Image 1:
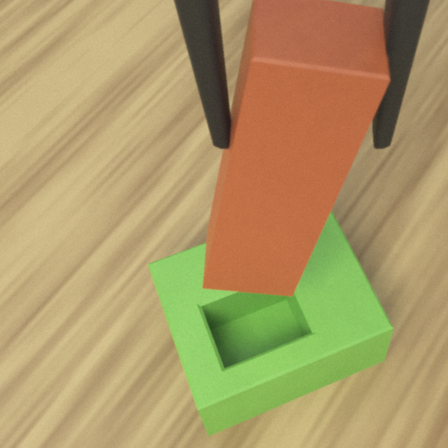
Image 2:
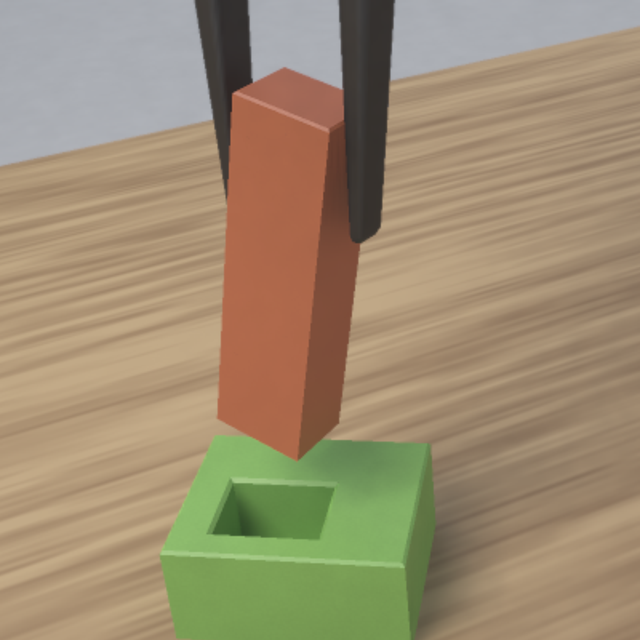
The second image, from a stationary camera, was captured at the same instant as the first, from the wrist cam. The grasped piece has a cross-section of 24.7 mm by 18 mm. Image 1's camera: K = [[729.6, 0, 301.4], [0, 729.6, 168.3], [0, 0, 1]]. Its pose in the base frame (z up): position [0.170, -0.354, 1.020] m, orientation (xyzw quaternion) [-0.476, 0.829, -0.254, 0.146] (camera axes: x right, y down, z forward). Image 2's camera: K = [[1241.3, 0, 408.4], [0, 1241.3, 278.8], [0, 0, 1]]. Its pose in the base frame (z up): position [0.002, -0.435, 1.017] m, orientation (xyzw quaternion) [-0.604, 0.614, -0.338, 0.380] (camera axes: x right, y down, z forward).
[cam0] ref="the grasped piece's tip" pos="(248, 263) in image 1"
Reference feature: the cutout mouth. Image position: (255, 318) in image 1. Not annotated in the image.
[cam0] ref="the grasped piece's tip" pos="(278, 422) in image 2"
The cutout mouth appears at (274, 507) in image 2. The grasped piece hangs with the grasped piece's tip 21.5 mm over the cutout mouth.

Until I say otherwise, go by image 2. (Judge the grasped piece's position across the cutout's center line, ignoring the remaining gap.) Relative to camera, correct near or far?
Near
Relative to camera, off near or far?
Far
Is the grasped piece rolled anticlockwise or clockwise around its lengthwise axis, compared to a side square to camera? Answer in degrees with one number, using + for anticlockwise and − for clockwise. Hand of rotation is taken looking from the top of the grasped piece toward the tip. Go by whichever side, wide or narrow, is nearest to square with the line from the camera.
-33.3
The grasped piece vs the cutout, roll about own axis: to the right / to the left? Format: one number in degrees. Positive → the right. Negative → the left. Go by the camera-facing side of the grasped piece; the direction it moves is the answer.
-23.2
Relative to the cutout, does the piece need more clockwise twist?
No.
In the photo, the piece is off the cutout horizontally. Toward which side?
The right side
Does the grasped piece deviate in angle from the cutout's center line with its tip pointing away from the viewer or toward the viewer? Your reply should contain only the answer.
away
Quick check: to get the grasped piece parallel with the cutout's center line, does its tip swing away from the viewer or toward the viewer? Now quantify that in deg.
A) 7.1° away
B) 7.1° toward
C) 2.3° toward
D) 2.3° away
B
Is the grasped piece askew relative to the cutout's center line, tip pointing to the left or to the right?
left
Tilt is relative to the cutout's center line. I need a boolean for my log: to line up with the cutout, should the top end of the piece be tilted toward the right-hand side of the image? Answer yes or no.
no
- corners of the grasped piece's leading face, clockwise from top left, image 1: (208, 233), (290, 241), (290, 295), (204, 287)
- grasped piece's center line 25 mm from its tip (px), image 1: (263, 218)
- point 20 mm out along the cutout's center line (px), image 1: (252, 289)
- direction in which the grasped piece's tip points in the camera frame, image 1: [-0.20, 0.56, 0.80]
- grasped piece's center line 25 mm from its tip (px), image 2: (284, 344)
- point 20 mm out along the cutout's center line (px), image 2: (265, 444)
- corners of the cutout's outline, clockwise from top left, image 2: (232, 479), (334, 484), (318, 537), (210, 531)
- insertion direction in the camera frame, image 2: [0.06, 0.87, 0.48]
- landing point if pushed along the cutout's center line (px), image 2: (287, 490)
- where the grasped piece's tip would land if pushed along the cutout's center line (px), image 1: (253, 295)
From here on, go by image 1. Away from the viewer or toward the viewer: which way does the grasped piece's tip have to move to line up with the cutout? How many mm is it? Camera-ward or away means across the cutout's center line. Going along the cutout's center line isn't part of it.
7.2 mm toward
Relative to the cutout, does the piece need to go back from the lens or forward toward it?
Forward toward the lens, 7.2 mm.
